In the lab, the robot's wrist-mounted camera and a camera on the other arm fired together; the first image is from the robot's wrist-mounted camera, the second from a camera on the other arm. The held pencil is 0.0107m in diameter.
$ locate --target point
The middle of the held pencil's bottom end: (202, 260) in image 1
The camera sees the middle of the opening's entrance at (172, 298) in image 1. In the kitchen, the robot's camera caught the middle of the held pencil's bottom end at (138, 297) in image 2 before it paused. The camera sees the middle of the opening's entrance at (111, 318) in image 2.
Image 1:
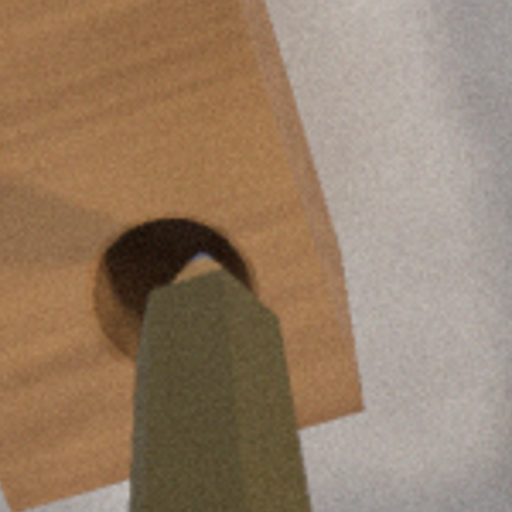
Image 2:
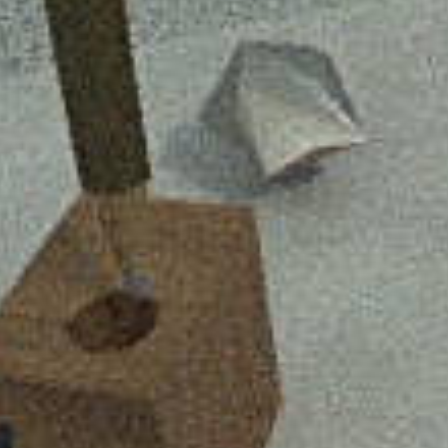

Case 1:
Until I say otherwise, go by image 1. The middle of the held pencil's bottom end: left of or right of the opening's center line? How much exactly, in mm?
right, 2.2 mm

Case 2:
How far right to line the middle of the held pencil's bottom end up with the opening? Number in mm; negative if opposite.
-2.2

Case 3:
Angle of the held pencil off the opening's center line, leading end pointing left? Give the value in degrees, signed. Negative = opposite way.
2

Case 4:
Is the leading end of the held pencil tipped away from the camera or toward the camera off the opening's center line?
away

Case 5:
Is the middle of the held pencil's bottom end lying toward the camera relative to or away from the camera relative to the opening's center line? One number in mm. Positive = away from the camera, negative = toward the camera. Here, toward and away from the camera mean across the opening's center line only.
-4.0
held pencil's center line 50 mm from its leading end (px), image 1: (215, 488)
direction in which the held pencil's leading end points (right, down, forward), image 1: [-0.03, -0.40, 0.91]
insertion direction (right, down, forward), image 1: [0.00, -0.43, 0.90]
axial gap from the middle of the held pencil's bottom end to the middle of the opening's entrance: 2.1 mm
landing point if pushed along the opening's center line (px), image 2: (141, 308)
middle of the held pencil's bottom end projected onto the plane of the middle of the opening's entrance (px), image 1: (202, 252)

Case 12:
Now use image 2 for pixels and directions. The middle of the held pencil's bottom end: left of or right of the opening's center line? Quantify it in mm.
right, 4.6 mm

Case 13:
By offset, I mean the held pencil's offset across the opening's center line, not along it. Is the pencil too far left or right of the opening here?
right
